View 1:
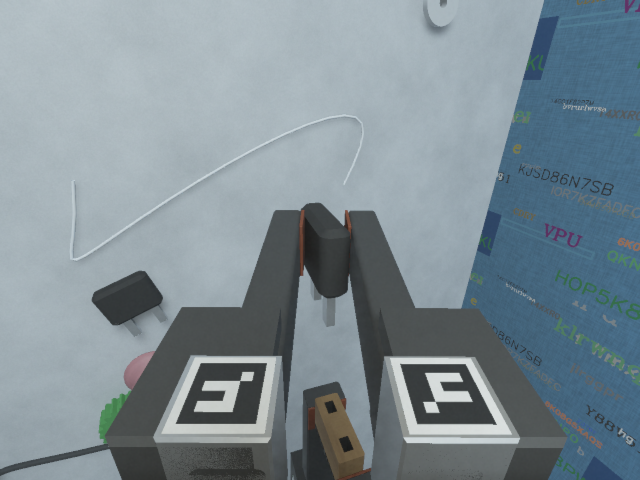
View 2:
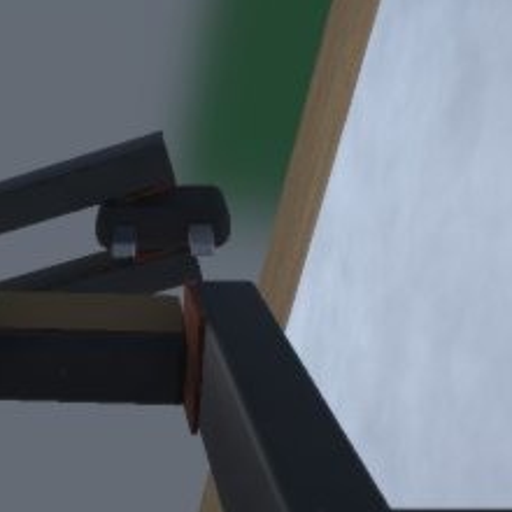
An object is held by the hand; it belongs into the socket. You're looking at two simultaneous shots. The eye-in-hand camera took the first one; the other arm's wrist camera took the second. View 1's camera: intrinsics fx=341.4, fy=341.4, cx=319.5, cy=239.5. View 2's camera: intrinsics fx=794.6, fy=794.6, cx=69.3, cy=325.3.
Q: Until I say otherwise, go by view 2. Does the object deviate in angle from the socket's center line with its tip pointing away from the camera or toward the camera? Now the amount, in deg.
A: Away, 1°

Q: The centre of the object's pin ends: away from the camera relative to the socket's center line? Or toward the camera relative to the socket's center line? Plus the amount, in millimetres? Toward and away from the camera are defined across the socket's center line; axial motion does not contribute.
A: Away, 4.2 mm

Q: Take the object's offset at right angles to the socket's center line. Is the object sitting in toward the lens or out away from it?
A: out

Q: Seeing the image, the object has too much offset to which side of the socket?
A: The right

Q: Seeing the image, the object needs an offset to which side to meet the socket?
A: The left

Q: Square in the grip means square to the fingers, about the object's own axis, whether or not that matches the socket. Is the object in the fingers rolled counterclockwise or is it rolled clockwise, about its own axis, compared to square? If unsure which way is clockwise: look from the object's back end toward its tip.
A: Counterclockwise

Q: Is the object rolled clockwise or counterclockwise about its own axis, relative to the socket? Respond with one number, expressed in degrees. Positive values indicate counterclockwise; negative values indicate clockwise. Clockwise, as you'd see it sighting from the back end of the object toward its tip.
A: -3

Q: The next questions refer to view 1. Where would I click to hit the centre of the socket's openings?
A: (337, 424)

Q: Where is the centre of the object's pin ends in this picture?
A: (321, 309)

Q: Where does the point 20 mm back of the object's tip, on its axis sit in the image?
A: (322, 273)

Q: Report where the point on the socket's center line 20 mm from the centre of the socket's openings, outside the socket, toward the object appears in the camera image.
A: (339, 397)

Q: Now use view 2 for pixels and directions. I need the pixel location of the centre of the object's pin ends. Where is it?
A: (163, 249)

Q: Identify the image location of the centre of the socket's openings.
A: (88, 323)

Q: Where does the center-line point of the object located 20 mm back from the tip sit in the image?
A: (162, 228)

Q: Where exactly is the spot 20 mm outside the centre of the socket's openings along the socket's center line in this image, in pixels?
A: (91, 289)

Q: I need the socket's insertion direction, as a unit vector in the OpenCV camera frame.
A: [-0.06, 0.40, -0.92]

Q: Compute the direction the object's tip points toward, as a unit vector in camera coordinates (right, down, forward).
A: [-0.09, 0.41, -0.91]

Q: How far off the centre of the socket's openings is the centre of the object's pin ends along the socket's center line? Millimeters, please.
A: 60.4 mm

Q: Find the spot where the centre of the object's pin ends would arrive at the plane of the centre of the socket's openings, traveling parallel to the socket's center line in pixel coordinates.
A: (176, 339)

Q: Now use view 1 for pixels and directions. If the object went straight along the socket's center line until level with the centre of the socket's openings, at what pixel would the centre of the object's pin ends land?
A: (320, 397)
